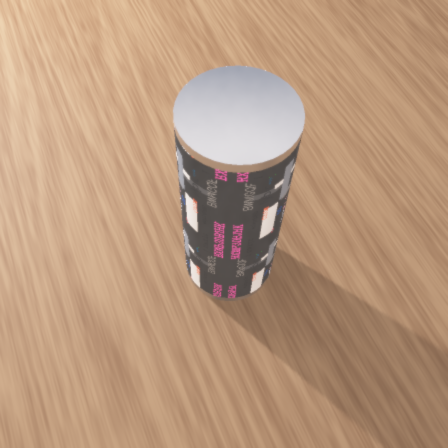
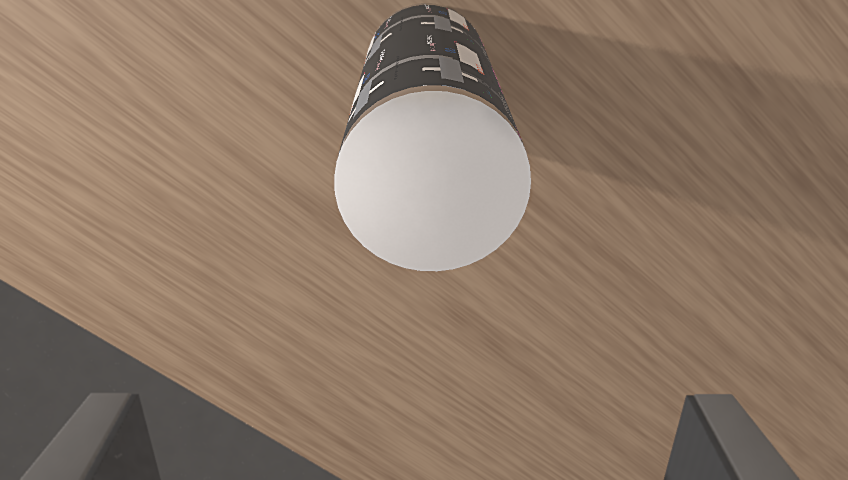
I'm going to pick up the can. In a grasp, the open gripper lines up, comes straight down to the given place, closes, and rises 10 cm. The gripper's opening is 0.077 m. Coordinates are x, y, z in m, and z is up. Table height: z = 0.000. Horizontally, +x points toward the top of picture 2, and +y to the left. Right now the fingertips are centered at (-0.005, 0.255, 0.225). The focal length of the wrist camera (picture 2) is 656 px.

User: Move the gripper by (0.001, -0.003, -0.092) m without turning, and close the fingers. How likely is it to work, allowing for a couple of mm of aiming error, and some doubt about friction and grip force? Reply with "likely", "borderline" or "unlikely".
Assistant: borderline
